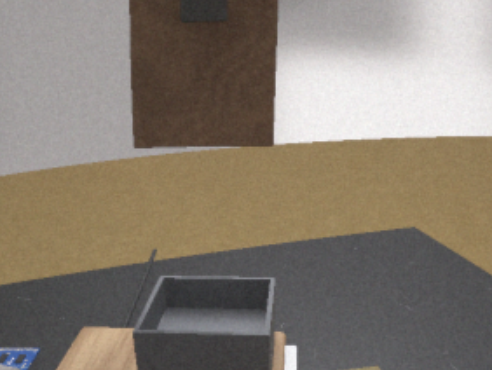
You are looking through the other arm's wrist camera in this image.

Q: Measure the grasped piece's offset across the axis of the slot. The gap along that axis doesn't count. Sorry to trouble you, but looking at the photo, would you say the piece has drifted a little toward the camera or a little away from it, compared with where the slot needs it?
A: away
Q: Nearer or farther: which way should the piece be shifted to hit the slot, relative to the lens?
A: Nearer
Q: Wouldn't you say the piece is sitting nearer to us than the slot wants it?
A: No
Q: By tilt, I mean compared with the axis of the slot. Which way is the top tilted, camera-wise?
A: Toward the camera.
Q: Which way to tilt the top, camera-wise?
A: Away from the camera.
